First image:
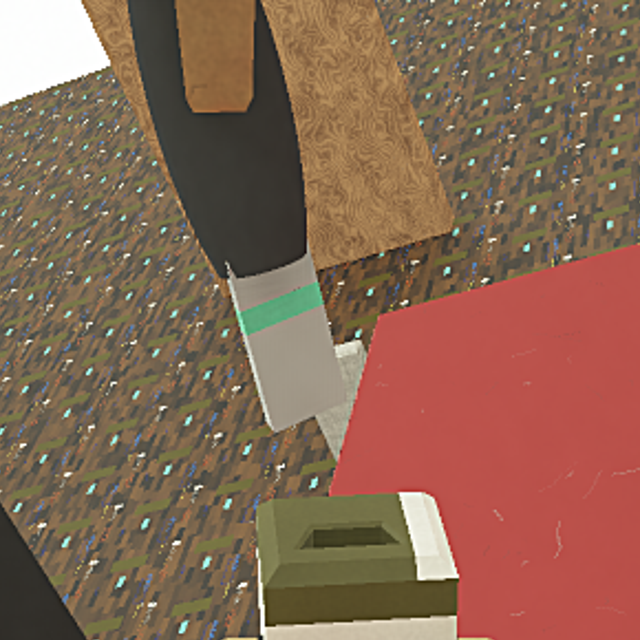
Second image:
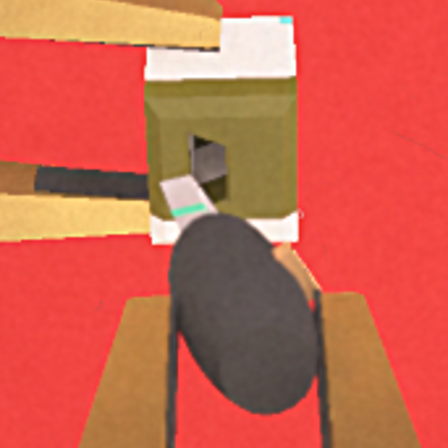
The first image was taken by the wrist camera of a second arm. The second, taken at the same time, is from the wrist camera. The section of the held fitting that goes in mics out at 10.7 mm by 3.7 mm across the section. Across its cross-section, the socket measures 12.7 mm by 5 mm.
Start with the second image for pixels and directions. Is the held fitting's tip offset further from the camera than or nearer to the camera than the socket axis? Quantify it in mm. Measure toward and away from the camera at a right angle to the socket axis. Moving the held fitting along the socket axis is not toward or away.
5 mm nearer
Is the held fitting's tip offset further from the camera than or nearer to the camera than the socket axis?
Nearer
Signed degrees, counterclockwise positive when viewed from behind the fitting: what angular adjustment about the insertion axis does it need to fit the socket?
-31
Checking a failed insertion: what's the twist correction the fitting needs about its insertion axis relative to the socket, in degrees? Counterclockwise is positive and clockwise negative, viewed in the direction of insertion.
-31°
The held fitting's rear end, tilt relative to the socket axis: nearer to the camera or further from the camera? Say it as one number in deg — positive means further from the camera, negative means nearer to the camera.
-13
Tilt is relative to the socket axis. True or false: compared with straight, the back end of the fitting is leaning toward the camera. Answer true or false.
true
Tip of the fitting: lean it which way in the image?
Right
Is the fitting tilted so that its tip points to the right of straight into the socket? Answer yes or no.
no
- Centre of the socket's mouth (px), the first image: (349, 534)
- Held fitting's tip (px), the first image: (302, 415)
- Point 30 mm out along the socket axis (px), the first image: (347, 301)
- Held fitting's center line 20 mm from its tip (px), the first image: (257, 246)
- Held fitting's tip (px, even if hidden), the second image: (195, 205)
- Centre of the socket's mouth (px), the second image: (208, 175)
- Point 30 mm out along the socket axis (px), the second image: (206, 297)
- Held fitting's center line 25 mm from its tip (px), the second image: (224, 272)
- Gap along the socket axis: 17 mm
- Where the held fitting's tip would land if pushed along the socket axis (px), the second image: (196, 140)
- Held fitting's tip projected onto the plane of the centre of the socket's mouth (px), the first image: (305, 542)
